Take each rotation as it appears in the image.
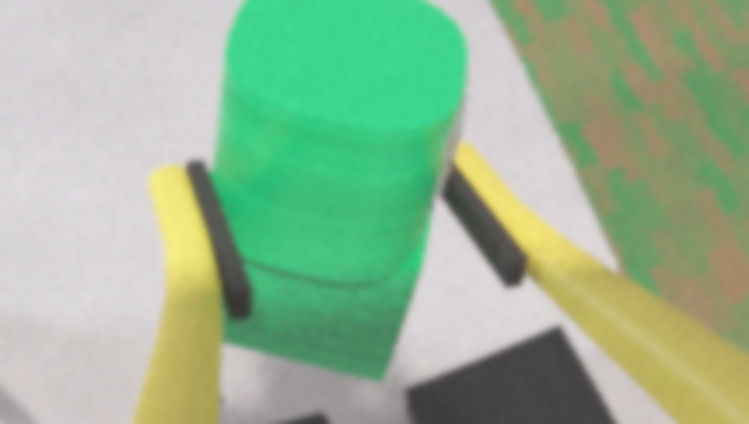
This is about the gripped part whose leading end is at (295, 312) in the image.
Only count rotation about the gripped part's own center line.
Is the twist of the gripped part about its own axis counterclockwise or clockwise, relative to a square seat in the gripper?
clockwise
